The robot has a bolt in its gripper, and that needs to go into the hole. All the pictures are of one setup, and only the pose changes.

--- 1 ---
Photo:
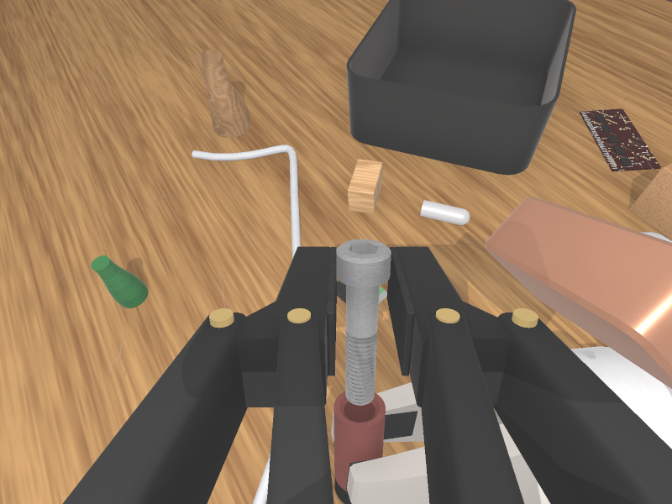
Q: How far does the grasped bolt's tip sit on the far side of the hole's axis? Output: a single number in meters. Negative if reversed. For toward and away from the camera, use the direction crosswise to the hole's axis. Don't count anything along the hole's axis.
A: 0.0000

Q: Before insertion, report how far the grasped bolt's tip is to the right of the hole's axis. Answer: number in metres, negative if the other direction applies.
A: 0.0000

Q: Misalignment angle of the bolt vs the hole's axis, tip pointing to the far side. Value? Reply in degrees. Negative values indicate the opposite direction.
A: 0
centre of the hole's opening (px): (359, 406)
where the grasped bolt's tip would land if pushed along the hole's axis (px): (359, 406)

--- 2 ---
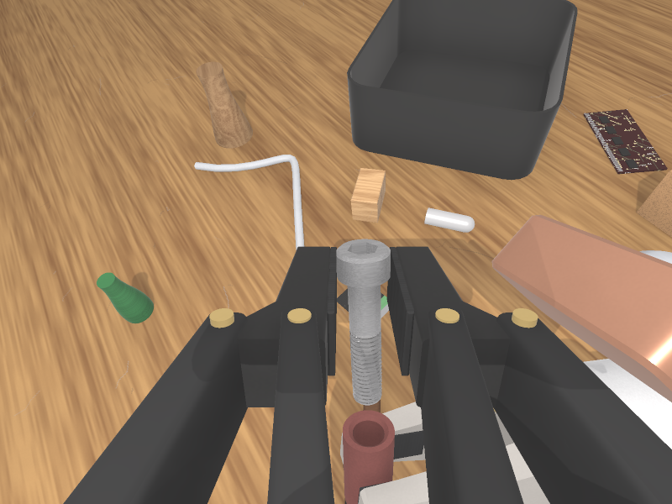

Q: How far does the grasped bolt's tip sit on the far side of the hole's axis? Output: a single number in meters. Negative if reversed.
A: 0.0044

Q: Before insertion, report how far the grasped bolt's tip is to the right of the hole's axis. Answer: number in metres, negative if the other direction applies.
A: -0.0005
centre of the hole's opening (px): (368, 430)
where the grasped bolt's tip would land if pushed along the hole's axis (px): (367, 419)

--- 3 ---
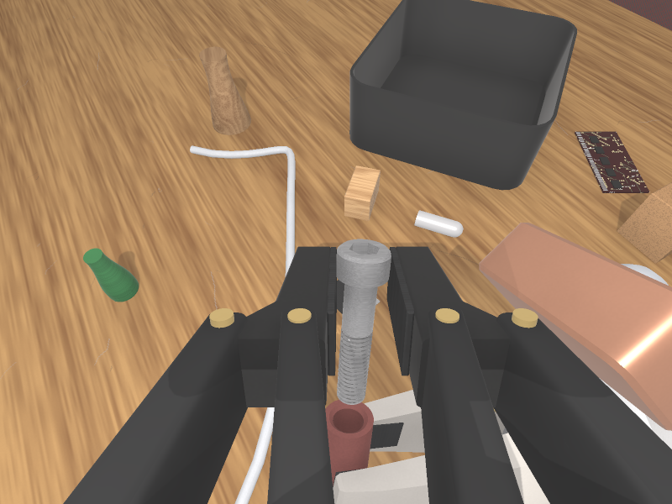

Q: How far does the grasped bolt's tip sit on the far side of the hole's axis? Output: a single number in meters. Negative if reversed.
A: -0.0003

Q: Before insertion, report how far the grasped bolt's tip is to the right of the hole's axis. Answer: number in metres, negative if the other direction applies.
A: 0.0001

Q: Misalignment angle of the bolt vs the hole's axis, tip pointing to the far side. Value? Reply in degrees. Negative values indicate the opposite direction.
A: 0
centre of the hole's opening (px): (348, 417)
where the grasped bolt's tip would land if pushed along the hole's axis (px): (348, 418)

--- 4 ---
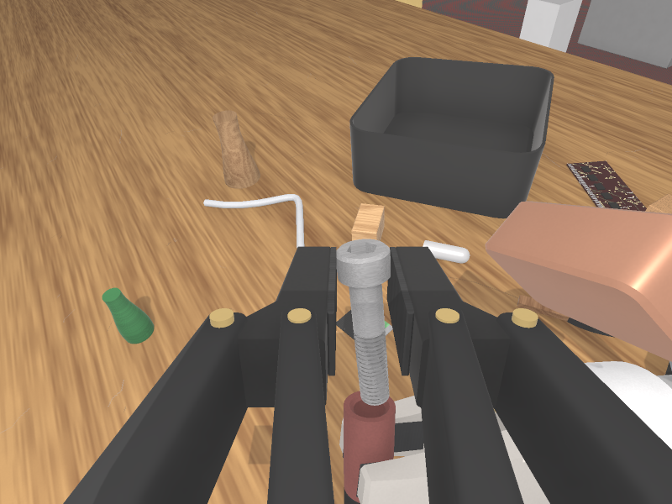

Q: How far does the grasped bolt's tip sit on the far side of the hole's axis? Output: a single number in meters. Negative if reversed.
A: -0.0008

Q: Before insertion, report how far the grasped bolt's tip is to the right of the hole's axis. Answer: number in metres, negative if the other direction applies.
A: 0.0018

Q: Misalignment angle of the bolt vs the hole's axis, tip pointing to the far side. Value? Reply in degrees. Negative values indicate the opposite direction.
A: 10
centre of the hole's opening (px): (369, 405)
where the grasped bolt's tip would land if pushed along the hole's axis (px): (374, 406)

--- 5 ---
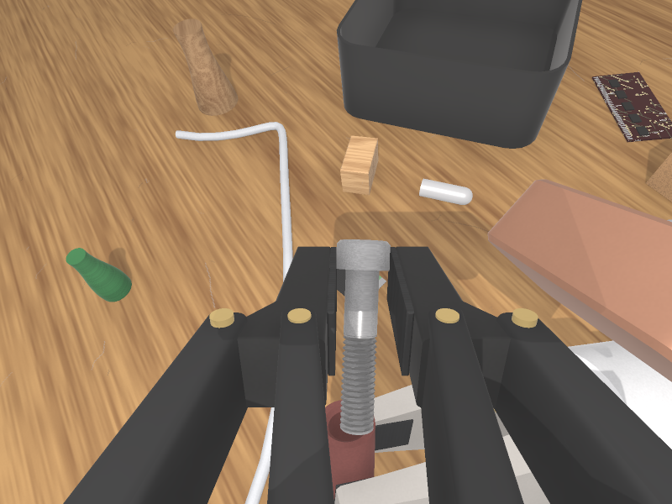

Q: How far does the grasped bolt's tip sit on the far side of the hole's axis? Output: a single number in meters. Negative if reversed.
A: -0.0050

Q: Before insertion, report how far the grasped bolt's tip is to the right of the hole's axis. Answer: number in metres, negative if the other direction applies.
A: 0.0031

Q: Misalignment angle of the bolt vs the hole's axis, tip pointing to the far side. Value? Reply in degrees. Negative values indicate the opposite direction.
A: -29
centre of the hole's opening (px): (346, 422)
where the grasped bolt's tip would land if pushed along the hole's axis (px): (356, 436)

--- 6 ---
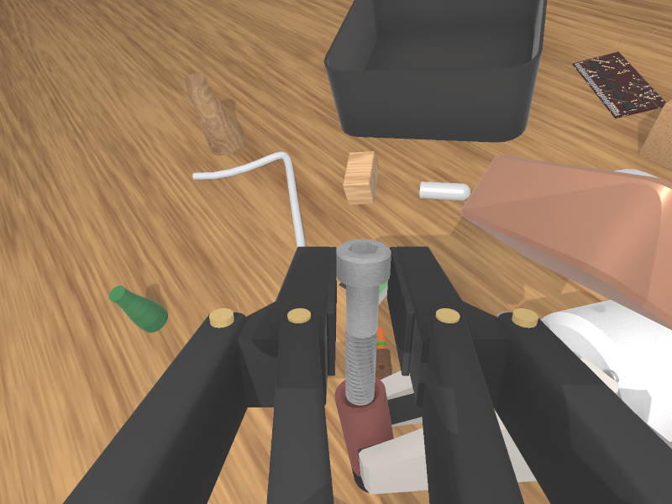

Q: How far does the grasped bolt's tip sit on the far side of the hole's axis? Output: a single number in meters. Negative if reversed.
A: -0.0021

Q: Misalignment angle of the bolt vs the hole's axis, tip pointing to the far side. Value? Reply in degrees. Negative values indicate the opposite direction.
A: 1
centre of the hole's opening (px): (359, 392)
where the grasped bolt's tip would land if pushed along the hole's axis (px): (360, 397)

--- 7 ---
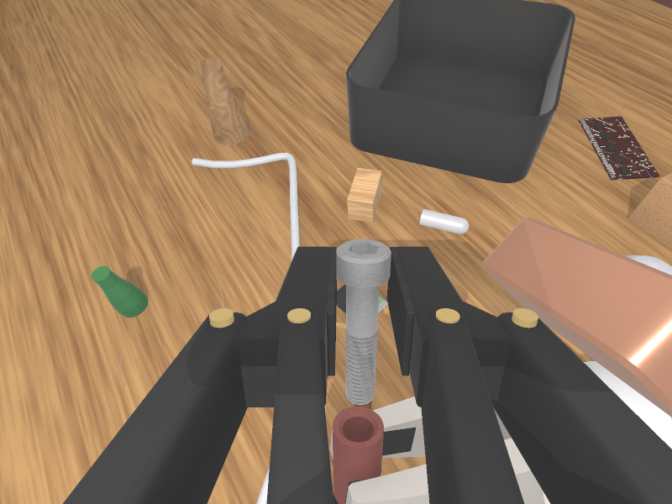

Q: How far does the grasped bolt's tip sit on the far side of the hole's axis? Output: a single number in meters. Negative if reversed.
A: 0.0024

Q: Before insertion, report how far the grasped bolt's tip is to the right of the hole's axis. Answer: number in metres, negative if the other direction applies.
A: 0.0003

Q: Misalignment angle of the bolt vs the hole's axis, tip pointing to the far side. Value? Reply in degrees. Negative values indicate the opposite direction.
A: 0
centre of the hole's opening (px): (358, 425)
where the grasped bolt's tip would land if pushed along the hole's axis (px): (359, 420)

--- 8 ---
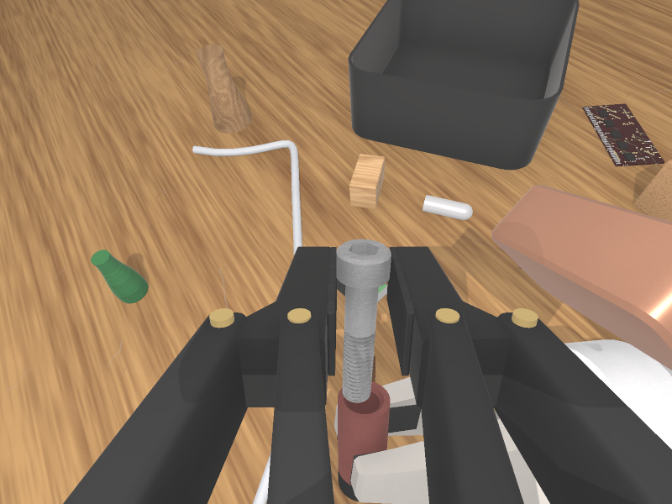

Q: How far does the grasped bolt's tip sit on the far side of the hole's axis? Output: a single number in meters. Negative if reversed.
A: 0.0017

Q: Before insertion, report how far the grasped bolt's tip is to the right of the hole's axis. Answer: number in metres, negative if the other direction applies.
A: -0.0026

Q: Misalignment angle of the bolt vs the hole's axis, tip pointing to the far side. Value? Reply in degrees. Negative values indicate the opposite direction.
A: 2
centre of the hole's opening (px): (363, 398)
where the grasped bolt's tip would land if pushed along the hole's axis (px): (356, 394)
